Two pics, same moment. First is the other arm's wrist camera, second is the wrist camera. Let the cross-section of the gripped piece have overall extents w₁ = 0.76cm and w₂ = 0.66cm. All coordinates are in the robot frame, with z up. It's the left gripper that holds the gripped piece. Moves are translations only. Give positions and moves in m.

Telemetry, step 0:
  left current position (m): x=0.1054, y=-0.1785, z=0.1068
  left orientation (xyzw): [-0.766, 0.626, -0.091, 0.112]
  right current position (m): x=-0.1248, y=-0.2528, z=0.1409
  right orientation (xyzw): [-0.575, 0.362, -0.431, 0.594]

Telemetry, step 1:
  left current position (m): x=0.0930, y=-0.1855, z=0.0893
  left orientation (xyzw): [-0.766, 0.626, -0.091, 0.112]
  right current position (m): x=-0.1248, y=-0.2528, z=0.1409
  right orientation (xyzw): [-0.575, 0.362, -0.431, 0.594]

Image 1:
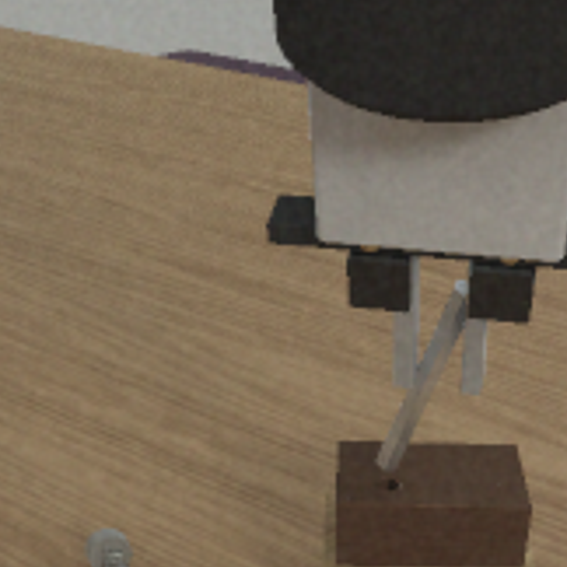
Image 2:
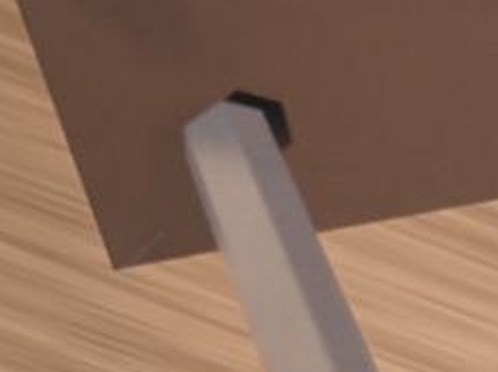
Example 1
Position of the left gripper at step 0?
x=0.1054, y=-0.1785, z=0.1068
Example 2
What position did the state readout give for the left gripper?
x=0.0930, y=-0.1855, z=0.0893
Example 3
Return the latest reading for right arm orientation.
[-0.575, 0.362, -0.431, 0.594]
